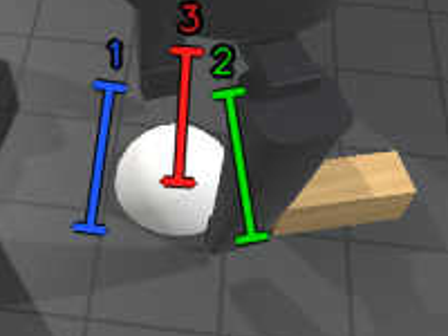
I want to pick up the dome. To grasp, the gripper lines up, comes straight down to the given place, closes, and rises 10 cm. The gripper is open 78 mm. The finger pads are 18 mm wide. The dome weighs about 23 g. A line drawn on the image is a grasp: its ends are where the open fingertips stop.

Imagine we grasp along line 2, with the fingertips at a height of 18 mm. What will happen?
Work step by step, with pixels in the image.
Open fingertips: (228, 93) and (252, 238)
Way in: clear.
The fingers overlap it by 2 mm from their tips.
They meet a corner or a slope.
That's too steep for friction to hold.
Answer: It slips out as the fingers close.
